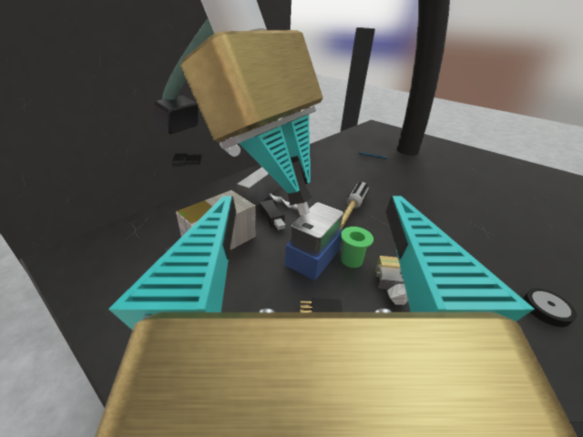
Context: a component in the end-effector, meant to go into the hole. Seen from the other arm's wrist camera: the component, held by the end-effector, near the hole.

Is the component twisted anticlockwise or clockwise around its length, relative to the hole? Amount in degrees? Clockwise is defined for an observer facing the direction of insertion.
Can't tell exactly from this view: somewhere between 24° clockwise and 17° anticlockwise. A closer look or another angle would help.
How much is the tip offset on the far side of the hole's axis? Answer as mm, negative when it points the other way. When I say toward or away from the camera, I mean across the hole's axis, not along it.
14.9
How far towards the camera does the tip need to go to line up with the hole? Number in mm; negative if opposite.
14.9
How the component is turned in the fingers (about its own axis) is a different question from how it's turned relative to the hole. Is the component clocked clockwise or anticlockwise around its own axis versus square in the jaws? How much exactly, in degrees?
Unclear from this view: probably between 29° clockwise and 11° anticlockwise. A closer look or another angle would help.
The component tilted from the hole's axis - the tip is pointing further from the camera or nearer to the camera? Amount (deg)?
20° nearer
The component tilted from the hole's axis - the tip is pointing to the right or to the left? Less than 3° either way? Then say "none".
Right
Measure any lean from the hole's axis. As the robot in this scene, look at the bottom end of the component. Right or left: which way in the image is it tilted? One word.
right
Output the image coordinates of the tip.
(305,213)
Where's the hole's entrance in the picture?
(307,225)
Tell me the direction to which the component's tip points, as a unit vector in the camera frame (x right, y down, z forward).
[0.33, 0.92, 0.22]
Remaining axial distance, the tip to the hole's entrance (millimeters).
3.0 mm
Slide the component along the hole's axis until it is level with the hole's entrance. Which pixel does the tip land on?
(304,216)
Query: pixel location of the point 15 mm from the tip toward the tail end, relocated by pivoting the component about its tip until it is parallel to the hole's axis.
(306,200)
